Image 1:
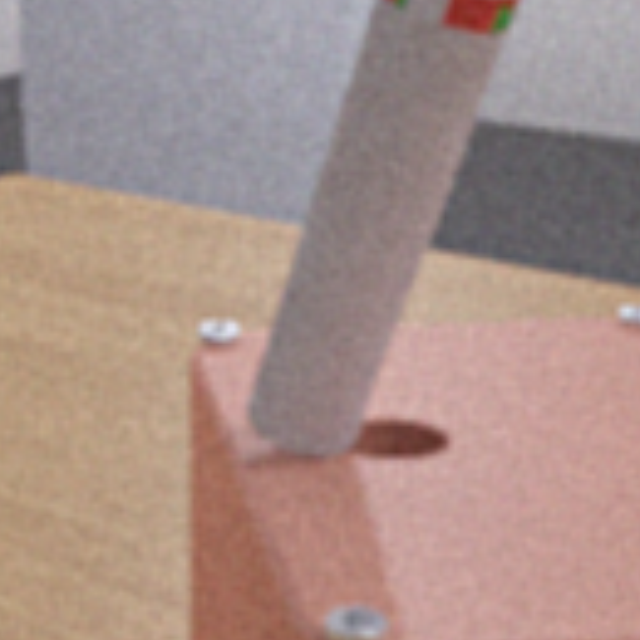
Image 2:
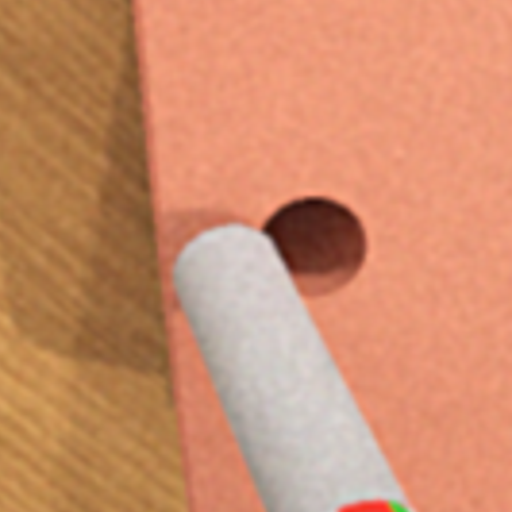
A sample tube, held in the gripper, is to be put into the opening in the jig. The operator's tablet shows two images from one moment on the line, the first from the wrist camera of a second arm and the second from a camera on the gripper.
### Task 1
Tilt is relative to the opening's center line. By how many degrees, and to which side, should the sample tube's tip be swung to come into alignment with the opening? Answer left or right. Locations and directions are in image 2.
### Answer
12 degrees, right
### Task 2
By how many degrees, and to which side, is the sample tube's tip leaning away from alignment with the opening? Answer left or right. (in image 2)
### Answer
12 degrees, left
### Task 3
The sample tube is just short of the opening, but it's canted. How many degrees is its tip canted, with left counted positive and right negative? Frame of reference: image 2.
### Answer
+12°
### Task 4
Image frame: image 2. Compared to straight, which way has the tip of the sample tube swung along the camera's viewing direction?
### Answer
Toward the camera
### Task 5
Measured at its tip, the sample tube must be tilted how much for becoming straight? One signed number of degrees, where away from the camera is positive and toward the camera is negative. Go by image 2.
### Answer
+14°
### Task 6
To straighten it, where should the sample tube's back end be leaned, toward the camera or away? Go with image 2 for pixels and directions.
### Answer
It should be leaned toward the camera.
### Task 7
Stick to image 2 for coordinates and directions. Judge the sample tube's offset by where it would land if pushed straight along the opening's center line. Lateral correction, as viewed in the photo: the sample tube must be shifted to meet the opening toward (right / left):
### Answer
Right
